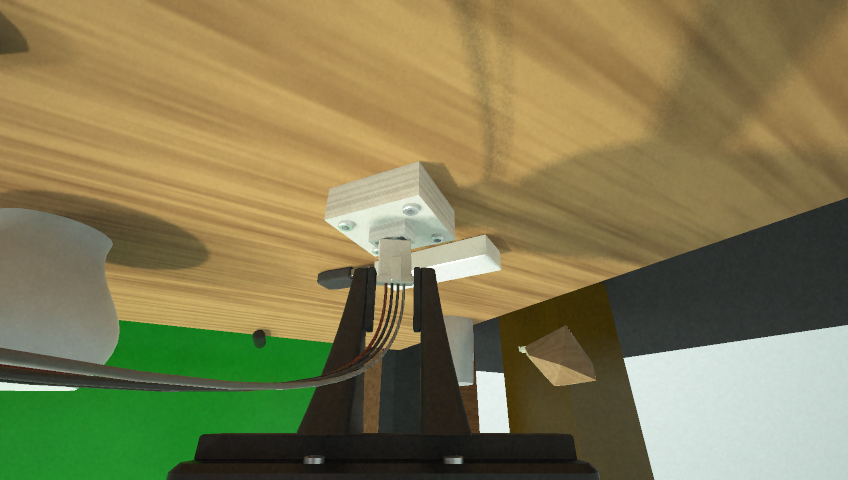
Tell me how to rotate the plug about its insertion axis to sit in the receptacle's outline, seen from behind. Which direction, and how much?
Counterclockwise, 35 degrees
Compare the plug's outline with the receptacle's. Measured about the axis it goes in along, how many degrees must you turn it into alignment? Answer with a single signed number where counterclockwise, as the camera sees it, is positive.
+35 degrees
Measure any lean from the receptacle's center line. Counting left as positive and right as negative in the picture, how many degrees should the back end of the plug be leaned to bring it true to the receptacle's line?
3°
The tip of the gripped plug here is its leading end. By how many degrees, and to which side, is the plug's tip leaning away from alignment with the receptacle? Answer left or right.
3 degrees, left
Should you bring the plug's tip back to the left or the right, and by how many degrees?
The right, 3°
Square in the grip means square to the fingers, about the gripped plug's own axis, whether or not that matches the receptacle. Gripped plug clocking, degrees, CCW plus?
-11°
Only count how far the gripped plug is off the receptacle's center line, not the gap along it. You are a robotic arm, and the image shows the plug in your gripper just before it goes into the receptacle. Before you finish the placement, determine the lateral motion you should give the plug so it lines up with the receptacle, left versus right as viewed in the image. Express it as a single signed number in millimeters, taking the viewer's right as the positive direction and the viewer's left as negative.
-1 mm
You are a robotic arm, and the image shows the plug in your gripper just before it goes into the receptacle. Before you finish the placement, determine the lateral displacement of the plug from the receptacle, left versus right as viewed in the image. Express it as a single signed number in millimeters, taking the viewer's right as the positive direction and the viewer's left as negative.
+1 mm
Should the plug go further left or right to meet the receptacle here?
left
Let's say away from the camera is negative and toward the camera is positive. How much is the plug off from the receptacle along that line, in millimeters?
+2 mm
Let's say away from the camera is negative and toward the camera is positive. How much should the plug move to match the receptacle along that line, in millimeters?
-2 mm
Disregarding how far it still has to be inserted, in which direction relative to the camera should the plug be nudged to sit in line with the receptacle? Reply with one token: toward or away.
away
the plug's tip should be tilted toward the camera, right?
no
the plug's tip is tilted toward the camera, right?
yes
